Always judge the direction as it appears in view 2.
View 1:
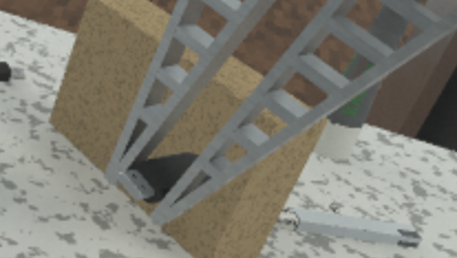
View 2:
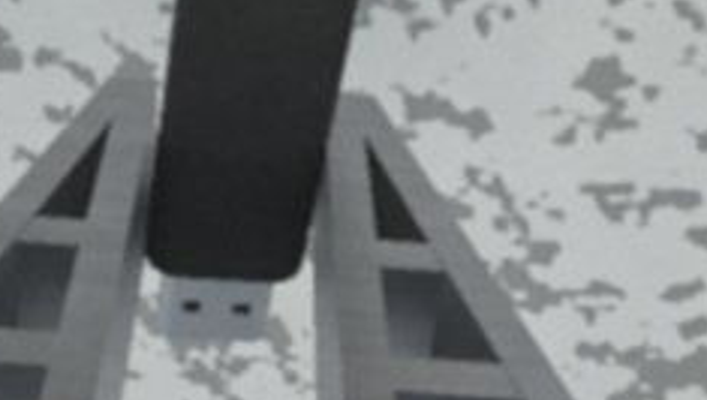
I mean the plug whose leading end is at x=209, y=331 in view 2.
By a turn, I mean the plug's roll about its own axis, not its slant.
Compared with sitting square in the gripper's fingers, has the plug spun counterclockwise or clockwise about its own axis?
Counterclockwise
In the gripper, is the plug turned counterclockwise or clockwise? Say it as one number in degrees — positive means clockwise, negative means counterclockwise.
-7
